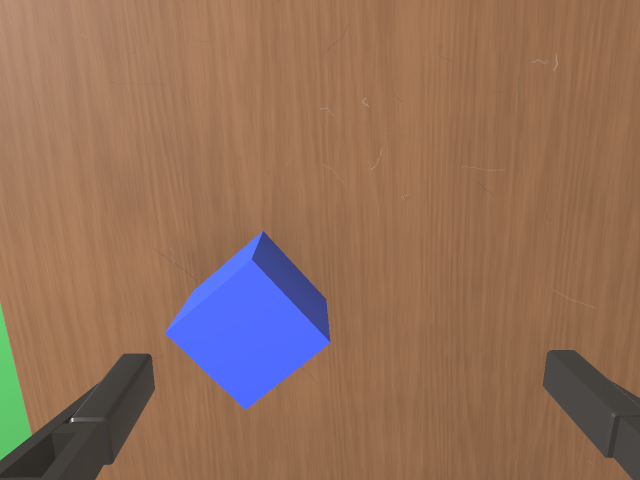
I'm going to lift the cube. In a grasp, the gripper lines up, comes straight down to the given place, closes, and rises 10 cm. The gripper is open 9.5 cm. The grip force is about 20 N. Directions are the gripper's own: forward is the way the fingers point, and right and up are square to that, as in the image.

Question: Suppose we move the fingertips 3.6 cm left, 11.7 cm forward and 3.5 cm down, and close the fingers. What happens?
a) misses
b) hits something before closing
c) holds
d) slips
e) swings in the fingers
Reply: c
